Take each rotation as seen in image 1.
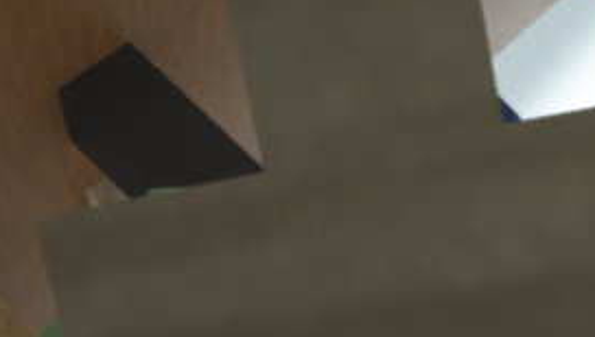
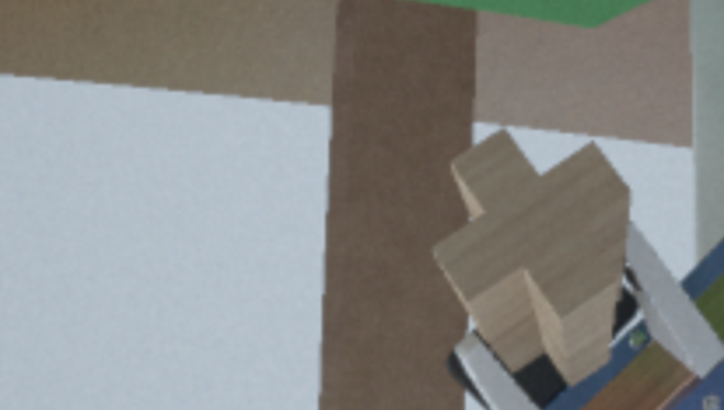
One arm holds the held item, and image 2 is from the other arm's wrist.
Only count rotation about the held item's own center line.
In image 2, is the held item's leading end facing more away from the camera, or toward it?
Toward
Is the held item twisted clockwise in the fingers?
No
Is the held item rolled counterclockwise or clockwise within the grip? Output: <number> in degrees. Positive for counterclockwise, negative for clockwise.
9
